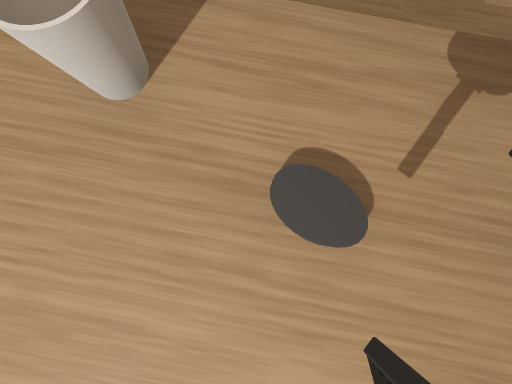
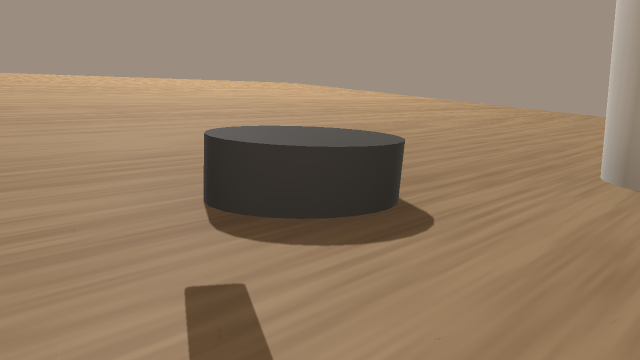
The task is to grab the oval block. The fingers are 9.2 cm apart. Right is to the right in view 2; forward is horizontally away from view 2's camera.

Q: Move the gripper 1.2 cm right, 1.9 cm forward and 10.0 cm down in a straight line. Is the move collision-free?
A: Yes.
